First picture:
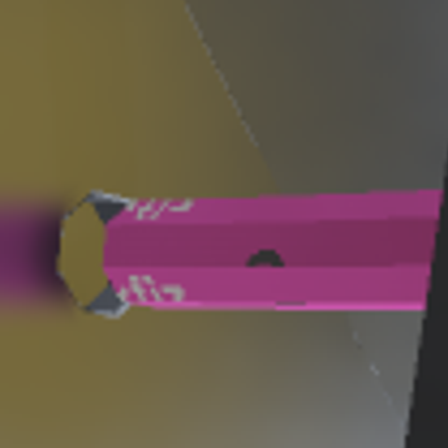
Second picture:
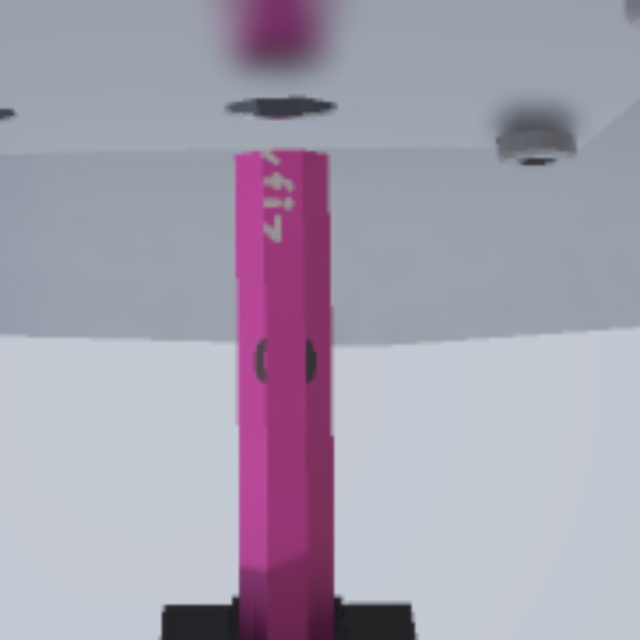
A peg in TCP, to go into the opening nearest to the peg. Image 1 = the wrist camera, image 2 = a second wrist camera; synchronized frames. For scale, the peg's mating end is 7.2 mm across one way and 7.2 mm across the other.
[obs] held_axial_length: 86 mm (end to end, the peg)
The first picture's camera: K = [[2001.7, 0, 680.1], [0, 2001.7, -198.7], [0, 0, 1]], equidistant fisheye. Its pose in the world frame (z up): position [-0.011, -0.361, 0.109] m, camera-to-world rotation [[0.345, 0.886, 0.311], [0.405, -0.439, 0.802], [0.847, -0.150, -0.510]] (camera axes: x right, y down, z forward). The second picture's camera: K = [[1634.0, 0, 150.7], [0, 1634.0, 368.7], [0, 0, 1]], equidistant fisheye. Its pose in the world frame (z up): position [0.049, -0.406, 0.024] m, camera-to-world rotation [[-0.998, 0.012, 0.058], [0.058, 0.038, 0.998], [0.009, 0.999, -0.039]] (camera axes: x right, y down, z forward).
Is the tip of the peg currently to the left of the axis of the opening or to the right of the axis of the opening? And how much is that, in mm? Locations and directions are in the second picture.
0.0 mm
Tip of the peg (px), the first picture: (141, 254)
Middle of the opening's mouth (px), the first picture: (105, 254)
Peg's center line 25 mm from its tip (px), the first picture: (410, 251)
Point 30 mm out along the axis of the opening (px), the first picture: (425, 250)
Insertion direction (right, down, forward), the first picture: [-0.85, 0.15, 0.51]
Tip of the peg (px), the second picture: (281, 157)
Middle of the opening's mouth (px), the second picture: (280, 109)
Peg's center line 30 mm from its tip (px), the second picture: (286, 548)
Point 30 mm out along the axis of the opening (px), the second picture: (285, 498)
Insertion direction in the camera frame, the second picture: [-0.01, -1.00, 0.04]
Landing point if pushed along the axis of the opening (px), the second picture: (280, 109)
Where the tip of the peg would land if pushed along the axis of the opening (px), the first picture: (105, 254)
